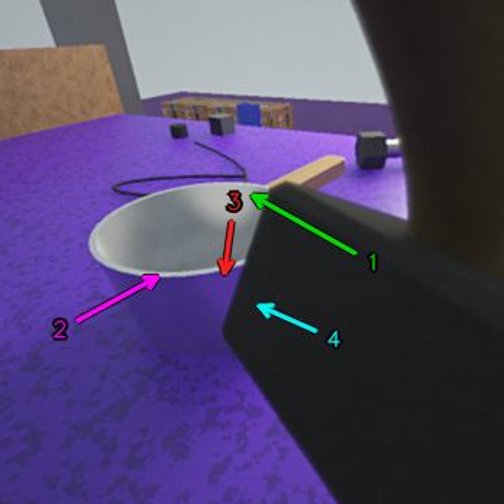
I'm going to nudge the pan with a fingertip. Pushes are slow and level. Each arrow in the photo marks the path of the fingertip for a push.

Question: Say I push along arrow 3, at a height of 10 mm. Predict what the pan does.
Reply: It slides along with almost no turn.
